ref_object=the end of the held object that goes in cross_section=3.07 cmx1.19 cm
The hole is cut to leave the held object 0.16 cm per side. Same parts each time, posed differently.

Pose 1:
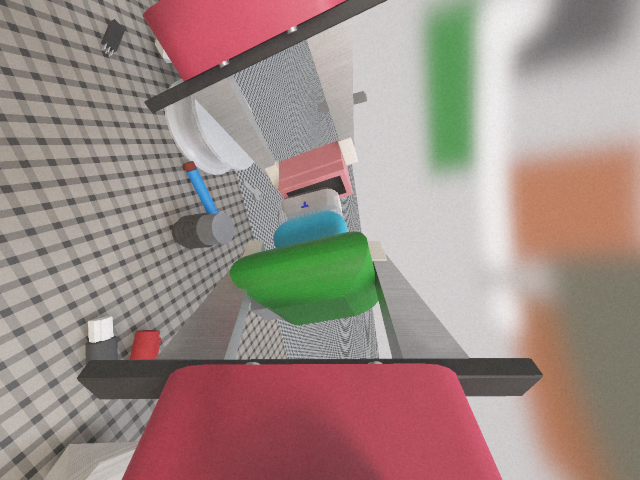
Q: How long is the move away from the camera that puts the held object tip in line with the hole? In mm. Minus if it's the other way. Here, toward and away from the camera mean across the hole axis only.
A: -2.0
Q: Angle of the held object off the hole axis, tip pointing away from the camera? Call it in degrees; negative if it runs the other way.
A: 0
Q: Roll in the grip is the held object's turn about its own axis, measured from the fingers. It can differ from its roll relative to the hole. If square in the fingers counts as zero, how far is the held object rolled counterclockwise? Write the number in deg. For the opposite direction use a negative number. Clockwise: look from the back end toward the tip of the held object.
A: 17
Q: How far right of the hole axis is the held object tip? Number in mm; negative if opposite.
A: -5.1
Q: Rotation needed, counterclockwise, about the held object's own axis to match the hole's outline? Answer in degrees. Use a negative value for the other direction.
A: 4
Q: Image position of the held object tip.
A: (308, 196)
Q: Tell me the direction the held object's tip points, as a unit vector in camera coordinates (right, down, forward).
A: [-0.08, -0.83, 0.55]

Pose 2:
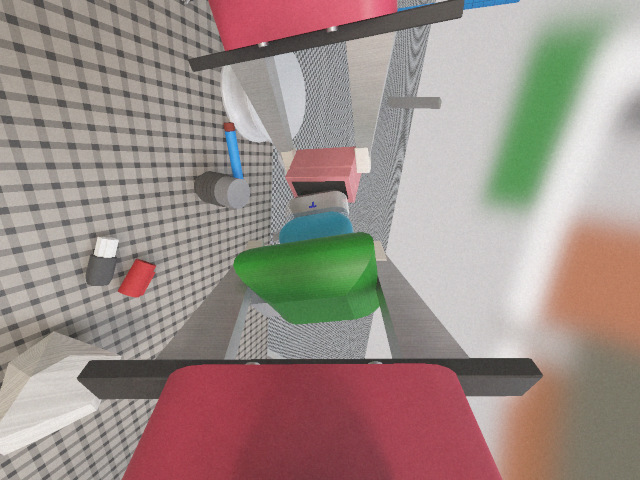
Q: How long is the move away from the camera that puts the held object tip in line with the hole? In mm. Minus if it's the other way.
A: -2.2
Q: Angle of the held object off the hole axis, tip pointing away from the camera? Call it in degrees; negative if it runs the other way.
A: 8
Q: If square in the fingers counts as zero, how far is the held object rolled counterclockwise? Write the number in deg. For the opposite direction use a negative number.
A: 15
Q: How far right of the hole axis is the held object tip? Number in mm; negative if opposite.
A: -0.1
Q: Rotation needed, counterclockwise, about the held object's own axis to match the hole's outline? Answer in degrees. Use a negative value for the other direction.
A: 0
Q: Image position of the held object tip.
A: (317, 198)
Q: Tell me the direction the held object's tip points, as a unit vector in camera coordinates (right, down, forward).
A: [-0.01, -0.81, 0.59]

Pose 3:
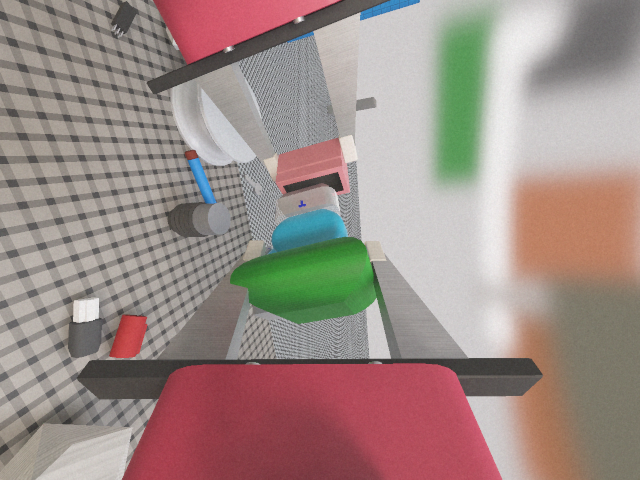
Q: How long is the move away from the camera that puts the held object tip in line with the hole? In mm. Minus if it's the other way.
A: -1.5
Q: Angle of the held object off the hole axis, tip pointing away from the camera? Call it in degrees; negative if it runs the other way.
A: -5
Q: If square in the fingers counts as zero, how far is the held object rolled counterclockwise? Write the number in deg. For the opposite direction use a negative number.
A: 17
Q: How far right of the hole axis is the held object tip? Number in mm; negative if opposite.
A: -5.0
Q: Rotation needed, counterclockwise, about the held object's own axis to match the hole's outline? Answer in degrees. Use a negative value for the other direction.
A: 1
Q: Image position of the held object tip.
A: (305, 193)
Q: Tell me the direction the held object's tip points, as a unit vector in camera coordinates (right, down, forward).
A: [-0.11, -0.87, 0.47]

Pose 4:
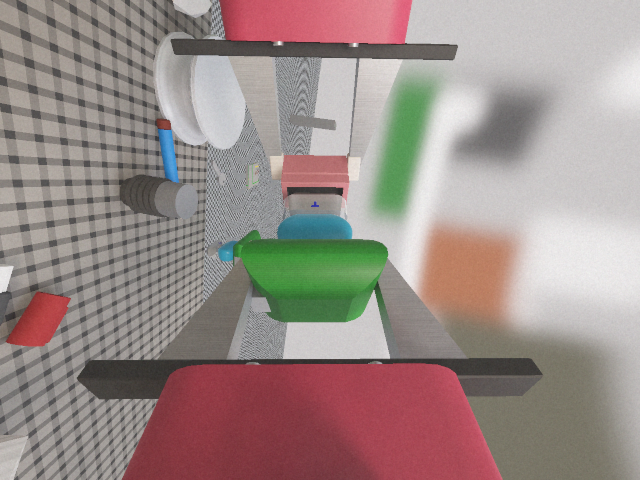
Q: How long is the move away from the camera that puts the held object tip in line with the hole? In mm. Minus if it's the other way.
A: 0.0
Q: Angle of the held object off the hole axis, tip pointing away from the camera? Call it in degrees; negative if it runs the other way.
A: 0
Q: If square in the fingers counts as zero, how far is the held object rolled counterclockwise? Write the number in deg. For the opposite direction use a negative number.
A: 0
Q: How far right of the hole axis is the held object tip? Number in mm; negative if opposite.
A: 0.0
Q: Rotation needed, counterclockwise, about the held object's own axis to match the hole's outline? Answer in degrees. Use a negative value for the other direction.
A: 0
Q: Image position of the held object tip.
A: (315, 198)
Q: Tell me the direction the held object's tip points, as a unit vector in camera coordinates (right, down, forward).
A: [-0.01, -0.81, 0.59]

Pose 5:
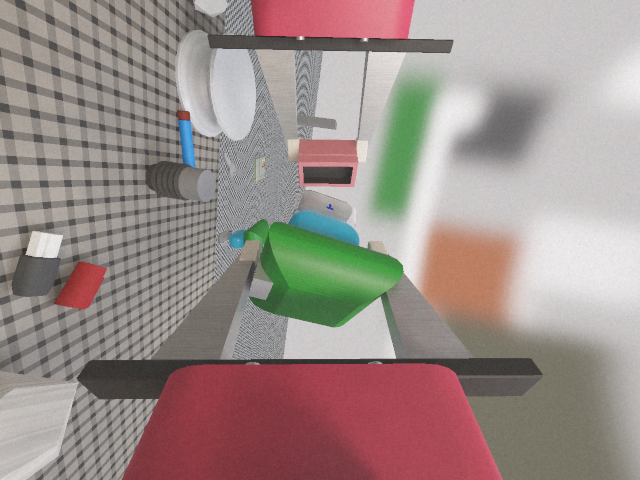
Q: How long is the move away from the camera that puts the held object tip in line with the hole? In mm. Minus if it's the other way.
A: 3.1
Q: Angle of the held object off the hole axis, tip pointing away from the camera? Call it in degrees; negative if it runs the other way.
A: 4
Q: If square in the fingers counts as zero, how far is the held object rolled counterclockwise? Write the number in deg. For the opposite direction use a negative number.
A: -19
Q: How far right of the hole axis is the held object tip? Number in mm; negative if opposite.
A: -1.7
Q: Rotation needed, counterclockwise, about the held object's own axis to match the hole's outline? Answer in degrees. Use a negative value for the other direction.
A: 19
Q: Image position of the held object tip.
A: (325, 201)
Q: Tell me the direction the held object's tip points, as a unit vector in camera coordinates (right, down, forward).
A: [0.09, -0.77, 0.63]

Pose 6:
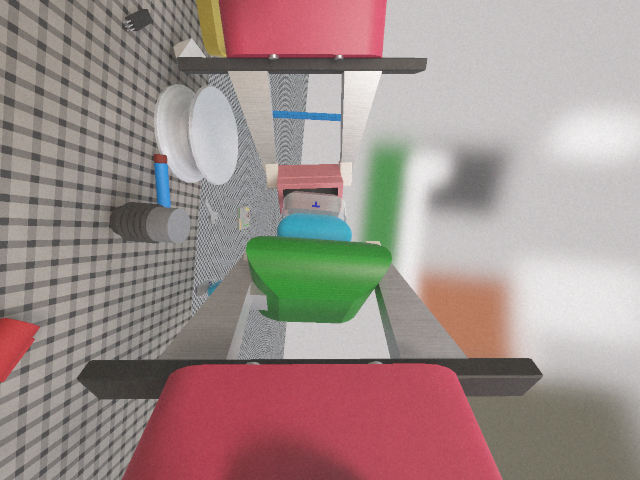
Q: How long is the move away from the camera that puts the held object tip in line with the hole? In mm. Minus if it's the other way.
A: 2.1
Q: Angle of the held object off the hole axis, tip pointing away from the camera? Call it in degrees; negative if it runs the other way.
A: -12
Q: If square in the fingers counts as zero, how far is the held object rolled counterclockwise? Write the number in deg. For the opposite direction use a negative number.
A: -6
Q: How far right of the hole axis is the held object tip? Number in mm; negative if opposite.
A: 2.2
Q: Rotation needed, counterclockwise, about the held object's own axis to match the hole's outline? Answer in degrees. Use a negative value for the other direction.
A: 6
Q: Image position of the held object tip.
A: (314, 198)
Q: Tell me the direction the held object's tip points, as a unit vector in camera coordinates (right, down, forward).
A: [-0.01, -0.81, 0.59]
